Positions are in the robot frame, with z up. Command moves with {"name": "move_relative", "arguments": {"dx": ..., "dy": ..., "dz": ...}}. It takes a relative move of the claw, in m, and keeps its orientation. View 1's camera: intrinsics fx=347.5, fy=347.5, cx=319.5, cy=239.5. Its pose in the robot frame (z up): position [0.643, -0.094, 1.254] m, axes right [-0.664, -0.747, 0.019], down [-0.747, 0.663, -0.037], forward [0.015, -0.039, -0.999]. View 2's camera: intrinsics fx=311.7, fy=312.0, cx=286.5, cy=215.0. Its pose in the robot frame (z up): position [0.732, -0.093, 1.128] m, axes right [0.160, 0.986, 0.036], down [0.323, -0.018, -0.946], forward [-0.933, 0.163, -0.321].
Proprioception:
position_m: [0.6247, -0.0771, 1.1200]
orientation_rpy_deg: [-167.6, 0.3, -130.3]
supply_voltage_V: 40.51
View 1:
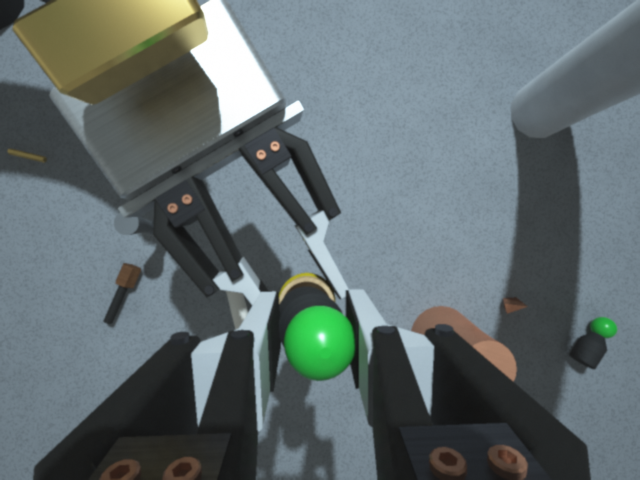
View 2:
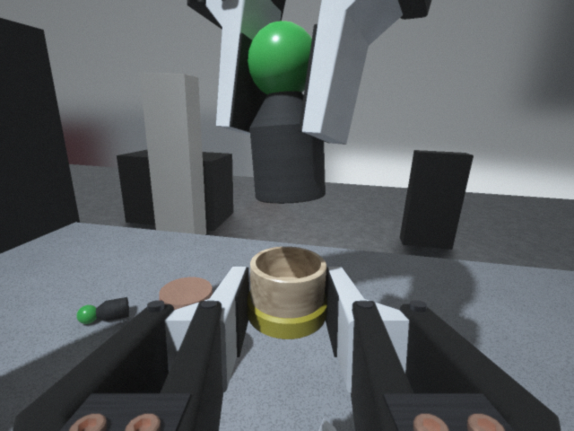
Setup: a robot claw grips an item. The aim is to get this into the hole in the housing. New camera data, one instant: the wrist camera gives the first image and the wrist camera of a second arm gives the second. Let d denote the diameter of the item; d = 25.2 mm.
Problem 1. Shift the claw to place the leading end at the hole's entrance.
{"name": "move_relative", "arguments": {"dx": -0.0001, "dy": 0.0002, "dz": -0.0263}}
